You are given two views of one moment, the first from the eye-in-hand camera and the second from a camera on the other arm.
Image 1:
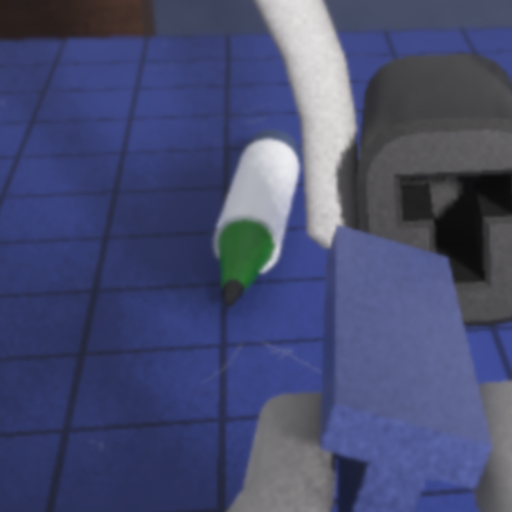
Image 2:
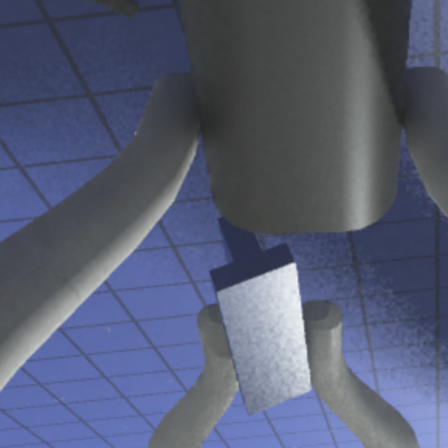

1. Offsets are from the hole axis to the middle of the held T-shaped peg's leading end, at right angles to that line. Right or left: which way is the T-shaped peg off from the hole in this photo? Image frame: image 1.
It's off to the left.

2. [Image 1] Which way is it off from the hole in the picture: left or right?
Left

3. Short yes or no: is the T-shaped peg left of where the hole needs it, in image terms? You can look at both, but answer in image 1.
Yes

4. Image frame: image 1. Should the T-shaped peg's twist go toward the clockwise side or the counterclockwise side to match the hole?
counterclockwise

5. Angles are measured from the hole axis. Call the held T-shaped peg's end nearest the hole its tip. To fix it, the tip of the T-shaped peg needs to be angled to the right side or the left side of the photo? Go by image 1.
It needs to be angled to the right side.

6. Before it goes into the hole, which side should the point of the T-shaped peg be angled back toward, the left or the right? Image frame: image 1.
It should be angled back toward the right.
